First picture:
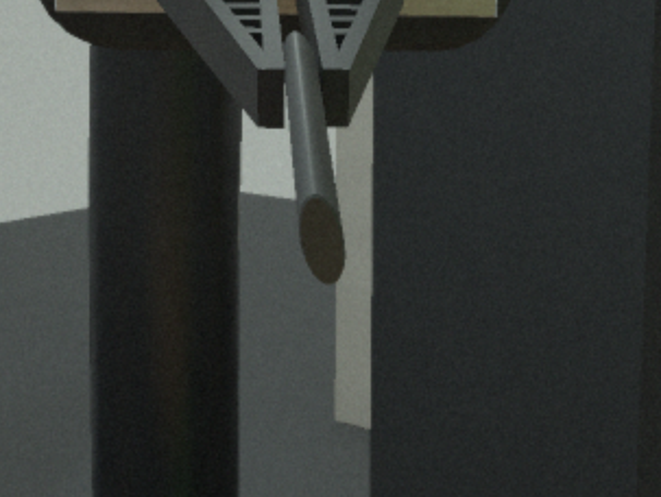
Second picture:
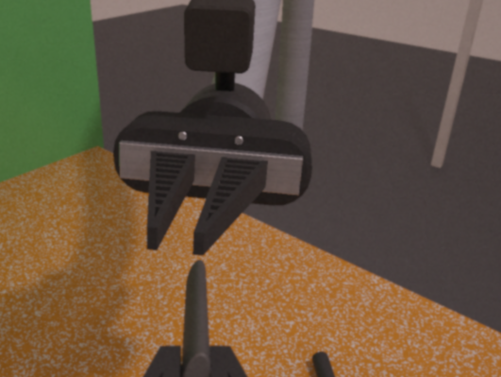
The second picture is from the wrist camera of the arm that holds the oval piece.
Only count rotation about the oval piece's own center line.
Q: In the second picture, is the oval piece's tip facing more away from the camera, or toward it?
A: away
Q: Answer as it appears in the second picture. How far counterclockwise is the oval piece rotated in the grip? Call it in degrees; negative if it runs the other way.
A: -11
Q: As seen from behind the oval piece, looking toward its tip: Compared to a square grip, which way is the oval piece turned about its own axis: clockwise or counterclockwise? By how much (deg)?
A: 11° clockwise
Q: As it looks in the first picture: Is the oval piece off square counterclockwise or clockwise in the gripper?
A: counterclockwise
